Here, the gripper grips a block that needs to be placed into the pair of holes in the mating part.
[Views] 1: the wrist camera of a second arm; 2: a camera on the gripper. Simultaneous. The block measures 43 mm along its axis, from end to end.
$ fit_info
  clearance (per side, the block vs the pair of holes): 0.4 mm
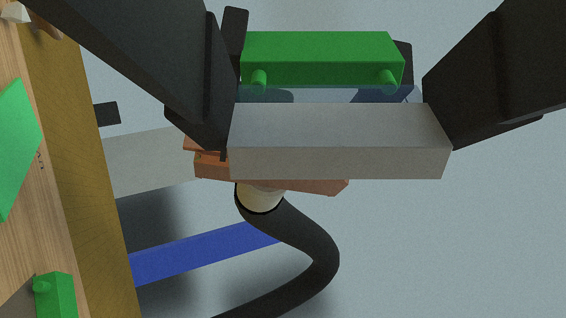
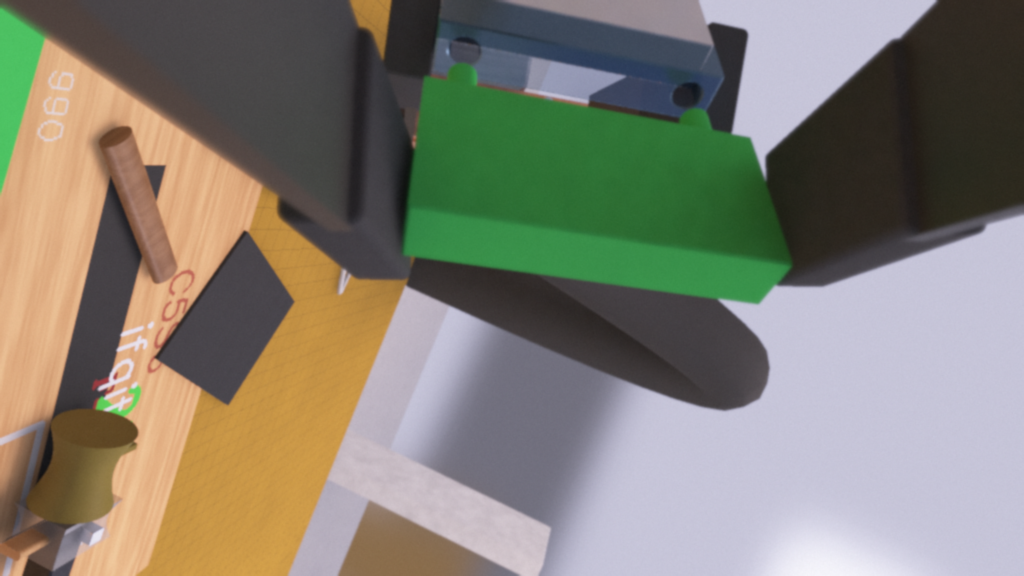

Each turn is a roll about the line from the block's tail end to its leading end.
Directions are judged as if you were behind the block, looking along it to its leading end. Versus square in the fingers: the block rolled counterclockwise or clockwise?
Clockwise
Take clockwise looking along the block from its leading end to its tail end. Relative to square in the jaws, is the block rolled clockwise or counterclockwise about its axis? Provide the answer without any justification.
Counterclockwise
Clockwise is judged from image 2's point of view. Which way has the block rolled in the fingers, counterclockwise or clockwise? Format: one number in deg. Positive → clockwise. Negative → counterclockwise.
+12
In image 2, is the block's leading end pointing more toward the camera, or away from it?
Away
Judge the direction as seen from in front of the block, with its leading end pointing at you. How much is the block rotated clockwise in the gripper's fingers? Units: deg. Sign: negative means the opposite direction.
-12
